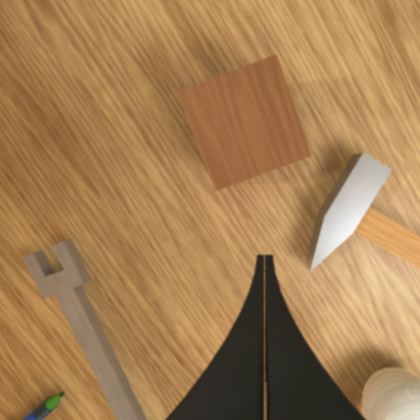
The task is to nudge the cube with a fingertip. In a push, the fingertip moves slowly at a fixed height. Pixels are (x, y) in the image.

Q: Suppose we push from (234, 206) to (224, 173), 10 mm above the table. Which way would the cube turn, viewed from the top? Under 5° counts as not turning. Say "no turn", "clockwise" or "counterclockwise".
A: clockwise

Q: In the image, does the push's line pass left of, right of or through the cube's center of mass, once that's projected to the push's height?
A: Left of it

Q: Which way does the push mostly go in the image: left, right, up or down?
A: up
